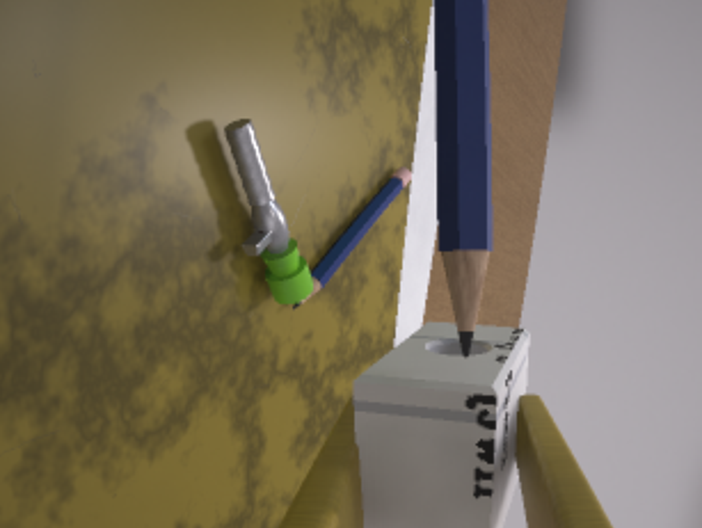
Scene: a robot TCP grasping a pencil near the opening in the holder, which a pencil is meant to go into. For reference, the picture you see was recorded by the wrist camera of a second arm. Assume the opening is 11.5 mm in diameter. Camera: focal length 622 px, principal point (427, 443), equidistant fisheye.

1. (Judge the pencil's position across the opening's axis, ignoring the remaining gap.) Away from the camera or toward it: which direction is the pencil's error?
Toward the camera.
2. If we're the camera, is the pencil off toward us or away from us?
toward us
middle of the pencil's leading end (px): (466, 356)
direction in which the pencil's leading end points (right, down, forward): [0.01, 0.95, 0.30]
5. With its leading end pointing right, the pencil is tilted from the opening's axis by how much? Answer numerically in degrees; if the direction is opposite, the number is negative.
1
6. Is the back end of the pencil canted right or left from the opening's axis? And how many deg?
1° left
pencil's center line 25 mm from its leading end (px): (465, 206)
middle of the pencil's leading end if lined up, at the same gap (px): (459, 335)
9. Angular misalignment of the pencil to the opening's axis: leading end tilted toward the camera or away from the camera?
toward
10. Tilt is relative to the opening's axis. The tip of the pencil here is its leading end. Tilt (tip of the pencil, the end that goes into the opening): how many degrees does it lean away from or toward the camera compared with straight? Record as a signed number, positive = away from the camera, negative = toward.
-6°
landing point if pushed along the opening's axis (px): (465, 369)
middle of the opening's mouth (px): (458, 346)
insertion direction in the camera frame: [0.00, 0.92, 0.40]
